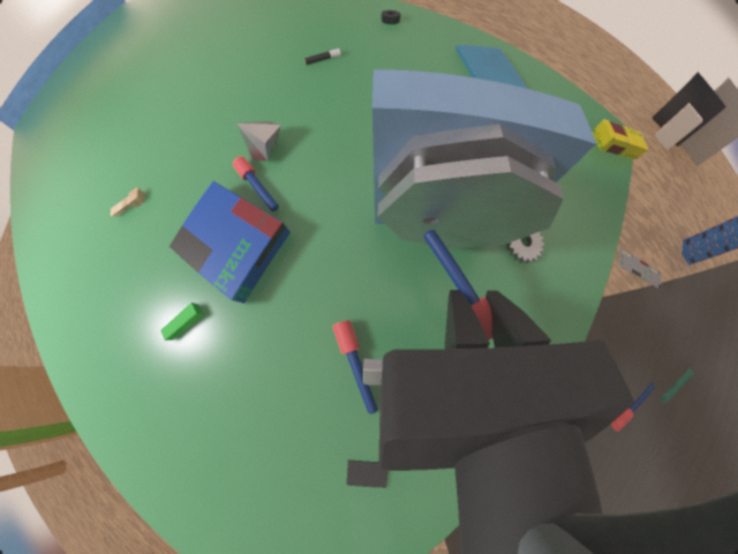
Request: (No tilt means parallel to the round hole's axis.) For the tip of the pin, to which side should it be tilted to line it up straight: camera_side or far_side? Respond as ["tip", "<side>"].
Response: ["tip", "far_side"]

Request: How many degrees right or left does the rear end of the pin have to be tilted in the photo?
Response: 33° left.

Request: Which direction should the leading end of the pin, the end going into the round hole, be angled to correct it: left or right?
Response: right

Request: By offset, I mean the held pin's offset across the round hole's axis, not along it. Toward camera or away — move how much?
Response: 9 mm toward the camera.

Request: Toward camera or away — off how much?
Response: 9 mm away from the camera.

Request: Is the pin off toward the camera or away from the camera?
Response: away from the camera

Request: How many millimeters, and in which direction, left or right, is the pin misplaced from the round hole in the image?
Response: 2 mm, left

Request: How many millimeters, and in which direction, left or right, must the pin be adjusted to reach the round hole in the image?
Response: 2 mm, right

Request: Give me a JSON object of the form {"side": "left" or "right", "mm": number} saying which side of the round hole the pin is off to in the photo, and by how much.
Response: {"side": "left", "mm": 2}
